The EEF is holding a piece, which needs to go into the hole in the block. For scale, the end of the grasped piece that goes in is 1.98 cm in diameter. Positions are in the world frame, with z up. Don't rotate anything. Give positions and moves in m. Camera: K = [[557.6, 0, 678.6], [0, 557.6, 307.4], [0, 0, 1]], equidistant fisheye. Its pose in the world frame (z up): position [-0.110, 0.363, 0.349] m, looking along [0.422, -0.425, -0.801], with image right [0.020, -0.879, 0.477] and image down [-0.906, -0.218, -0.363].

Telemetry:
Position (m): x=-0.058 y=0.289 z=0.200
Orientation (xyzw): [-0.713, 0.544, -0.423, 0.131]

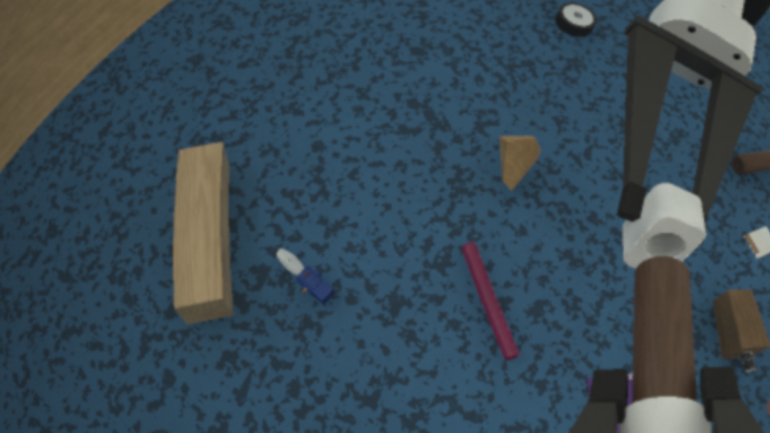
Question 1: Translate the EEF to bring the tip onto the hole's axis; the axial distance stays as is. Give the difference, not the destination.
x=-0.010 y=-0.030 z=-0.047
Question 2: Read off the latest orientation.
[-0.713, 0.544, -0.423, 0.131]
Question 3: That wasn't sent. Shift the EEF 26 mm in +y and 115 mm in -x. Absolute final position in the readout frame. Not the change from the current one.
x=-0.173 y=0.315 z=0.200
